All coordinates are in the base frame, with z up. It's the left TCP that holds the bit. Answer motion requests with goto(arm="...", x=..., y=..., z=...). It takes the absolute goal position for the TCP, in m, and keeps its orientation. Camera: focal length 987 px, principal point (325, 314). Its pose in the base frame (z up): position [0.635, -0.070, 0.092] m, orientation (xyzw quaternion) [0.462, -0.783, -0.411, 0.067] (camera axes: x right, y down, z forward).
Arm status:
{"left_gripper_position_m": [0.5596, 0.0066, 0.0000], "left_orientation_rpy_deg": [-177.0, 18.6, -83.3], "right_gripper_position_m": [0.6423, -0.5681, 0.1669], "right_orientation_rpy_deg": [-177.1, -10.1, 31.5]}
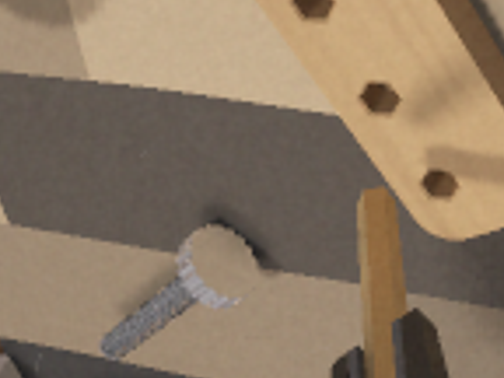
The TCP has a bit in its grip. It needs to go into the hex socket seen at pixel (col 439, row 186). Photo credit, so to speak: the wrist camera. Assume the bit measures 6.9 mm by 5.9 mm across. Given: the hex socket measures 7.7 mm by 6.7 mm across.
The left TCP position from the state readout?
[0.5596, 0.0066, 0.0000]

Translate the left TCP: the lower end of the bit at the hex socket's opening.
goto(arm="left", x=0.5468, y=0.0055, z=-0.0191)

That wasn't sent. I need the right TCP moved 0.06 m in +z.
goto(arm="right", x=0.6423, y=-0.5681, z=0.2269)
